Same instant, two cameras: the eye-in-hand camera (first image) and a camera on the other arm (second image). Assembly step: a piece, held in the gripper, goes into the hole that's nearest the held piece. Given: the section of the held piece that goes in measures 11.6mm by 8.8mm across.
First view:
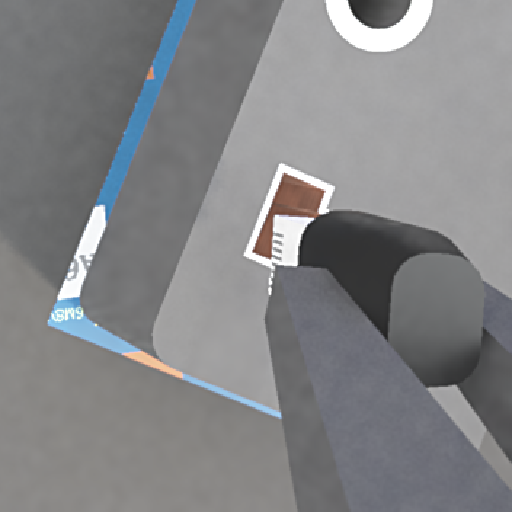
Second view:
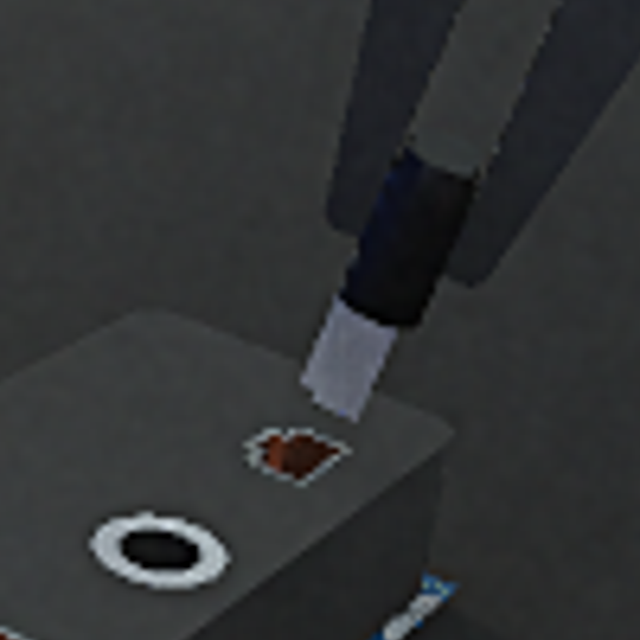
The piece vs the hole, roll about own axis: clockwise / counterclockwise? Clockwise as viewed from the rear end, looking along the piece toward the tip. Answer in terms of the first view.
Counterclockwise
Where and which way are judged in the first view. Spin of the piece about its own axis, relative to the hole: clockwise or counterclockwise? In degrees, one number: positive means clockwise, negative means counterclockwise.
-18.7
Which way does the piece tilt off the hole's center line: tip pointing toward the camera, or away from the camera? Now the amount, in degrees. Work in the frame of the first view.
Away, 11.5°
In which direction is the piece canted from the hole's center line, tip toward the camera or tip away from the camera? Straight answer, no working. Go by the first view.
Away
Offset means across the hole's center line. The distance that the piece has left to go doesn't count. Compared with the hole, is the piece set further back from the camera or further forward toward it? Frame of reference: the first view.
Further forward
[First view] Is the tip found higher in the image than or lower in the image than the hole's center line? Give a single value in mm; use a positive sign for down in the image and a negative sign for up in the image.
4.9
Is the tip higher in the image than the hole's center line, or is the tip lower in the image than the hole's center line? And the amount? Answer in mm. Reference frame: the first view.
Lower, 4.9 mm
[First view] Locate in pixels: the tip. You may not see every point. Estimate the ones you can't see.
[296, 260]
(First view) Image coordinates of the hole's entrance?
[289, 221]
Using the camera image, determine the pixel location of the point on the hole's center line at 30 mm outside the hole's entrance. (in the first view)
[438, 258]
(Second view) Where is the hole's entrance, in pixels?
[299, 455]
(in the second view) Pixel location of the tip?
[340, 394]
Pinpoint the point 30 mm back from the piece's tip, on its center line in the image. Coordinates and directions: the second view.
[425, 200]
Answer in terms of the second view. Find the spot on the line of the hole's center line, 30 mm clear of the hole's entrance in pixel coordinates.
[336, 249]
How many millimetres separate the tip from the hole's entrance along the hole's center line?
8.1 mm
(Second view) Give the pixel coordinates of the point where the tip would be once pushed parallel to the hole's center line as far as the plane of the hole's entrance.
[330, 447]
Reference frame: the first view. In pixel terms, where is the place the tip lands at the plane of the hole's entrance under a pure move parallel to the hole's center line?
[263, 250]
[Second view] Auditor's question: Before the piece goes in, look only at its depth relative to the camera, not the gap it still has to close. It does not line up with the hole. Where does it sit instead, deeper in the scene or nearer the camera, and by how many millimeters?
Deeper in the scene, 3.9 mm
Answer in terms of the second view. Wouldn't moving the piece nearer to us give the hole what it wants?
Yes
